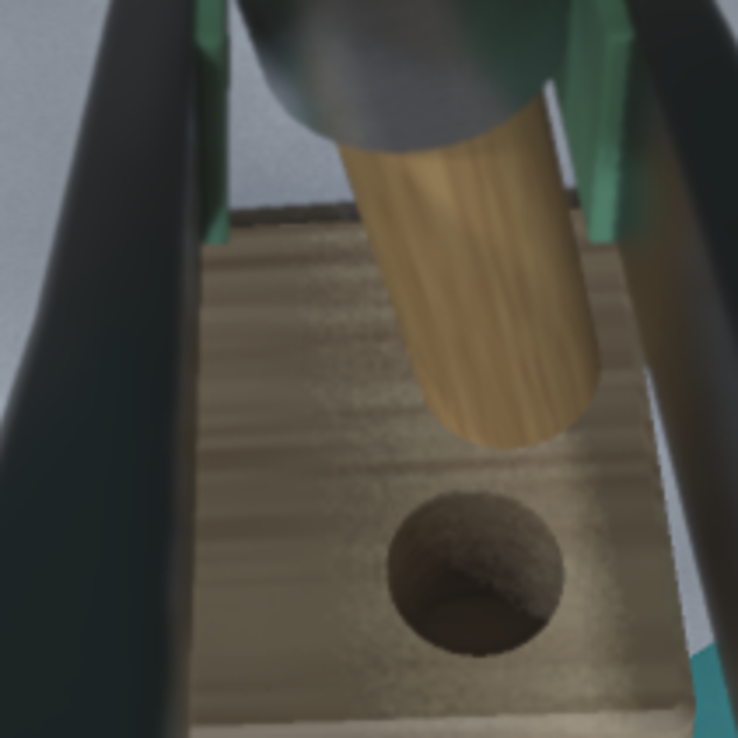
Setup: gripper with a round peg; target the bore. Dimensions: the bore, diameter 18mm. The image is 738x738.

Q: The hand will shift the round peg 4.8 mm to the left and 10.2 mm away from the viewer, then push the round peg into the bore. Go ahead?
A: Not yet. That move goes the wrong way. Tilt the round peg's tail end 6 degrees to the right, pivoting on its tip. Shift the round peg 4.8 mm to the left and 10.2 mm toward the viewer. Then slide it straight in.
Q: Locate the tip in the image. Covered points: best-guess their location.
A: (510, 374)
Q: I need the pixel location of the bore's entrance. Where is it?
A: (474, 570)
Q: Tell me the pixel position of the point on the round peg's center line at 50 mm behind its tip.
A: (427, 71)
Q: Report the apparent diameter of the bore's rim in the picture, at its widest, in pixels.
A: 179 px
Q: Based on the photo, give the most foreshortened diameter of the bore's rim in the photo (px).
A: 167 px
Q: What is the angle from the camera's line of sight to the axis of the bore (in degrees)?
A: 24 degrees
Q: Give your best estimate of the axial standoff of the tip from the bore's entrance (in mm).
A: 21.6 mm
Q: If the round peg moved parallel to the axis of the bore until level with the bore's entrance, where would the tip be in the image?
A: (515, 476)
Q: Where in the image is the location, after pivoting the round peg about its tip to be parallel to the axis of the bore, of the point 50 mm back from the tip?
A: (495, 62)
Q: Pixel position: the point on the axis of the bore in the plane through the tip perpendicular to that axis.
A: (466, 472)
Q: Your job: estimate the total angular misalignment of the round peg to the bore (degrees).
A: 6 degrees
